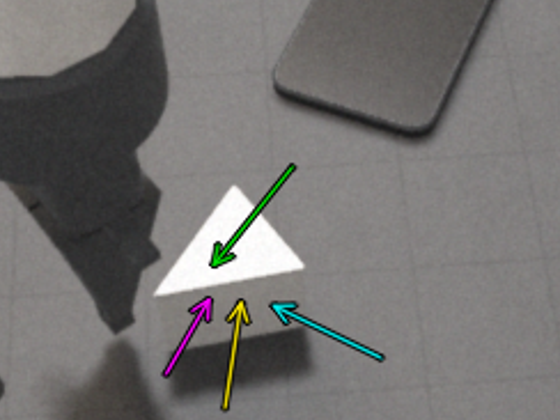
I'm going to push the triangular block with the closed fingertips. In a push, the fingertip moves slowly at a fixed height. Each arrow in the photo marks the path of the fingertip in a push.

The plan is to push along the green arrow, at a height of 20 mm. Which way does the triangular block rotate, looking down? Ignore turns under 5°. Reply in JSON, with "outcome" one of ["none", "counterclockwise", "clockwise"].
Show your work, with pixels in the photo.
The push goes from [292, 167] to [213, 264].
In the photo, it goes mostly down.
The center of mass is at [235, 278].
The push's line passes left of the center of mass.
Pushing down, left of the center of mass, turns it counterclockwise.
Answer: {"outcome": "counterclockwise"}
